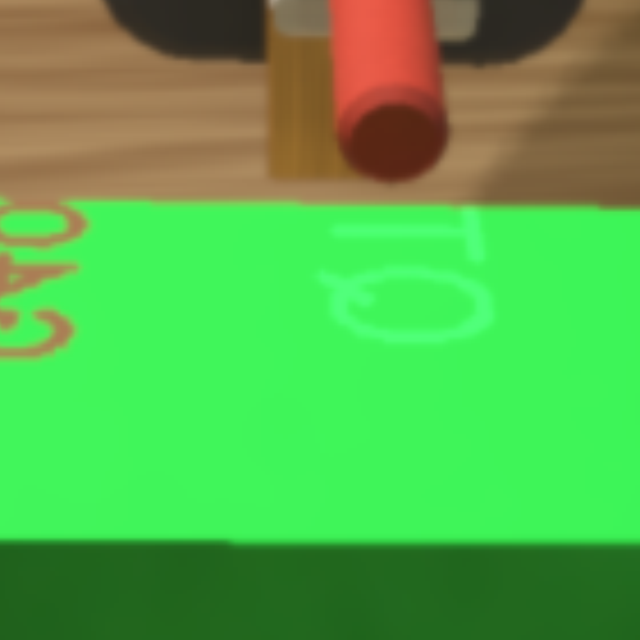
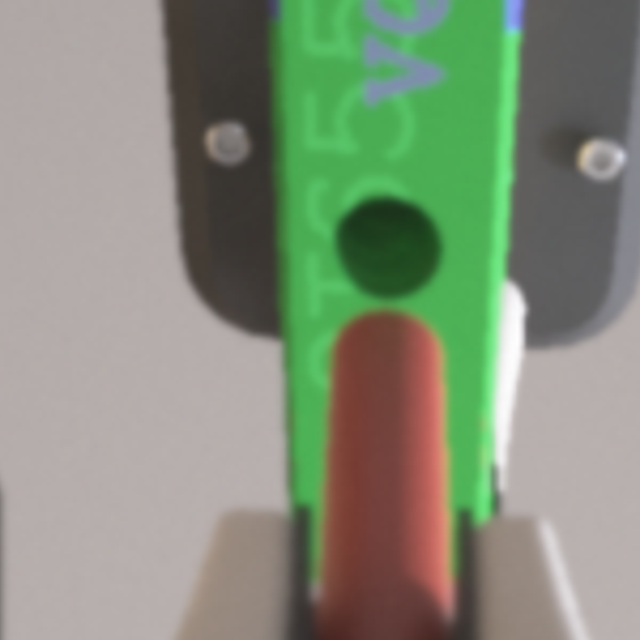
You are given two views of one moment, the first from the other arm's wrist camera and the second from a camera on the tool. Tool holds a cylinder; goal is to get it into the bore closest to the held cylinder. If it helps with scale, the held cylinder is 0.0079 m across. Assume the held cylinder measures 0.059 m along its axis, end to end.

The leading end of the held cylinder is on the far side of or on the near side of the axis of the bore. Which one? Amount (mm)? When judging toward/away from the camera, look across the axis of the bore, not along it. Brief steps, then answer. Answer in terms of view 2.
View 2: leading end at (386, 352), bore at (387, 248)
View 1: leading end at (393, 141), bore at (355, 336)
Let g be the gap along the axis, d the offset away from view 2's camera, and s the offset to the right in view 2
s ≈ 0.0 mm
In view 2 it looks 7.1 mm out along the axis: 0.44 g + 0.9 d = 7.1
In view 1 it looks 13.3 mm out along the axis: 0.59 g + 0.07 d + 0.81 s = 13.3
Solving: g = 22.9 mm, d = -3.3 mm
Final answer: Near side, 3.3 mm
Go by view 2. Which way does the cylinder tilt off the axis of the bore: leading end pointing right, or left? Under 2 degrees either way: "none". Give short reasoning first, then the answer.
Leading end at (386, 352)
30 mm back along its center line: (383, 609)
If it were straight, that would be at (383, 609)
The difference has a component of 0.1 px right
At about 16.91 px/mm, that's 0.1 / 16.91 = 0.0 mm
Its back end leans asin(0.0 / 30) = 0° that way
Final answer: none
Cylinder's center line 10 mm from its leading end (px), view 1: (387, 71)
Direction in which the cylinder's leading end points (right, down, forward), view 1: [0.04, 0.68, -0.73]
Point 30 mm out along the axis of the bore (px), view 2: (384, 448)
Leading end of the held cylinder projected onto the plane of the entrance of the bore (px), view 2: (387, 208)
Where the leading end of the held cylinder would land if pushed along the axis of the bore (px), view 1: (412, 336)
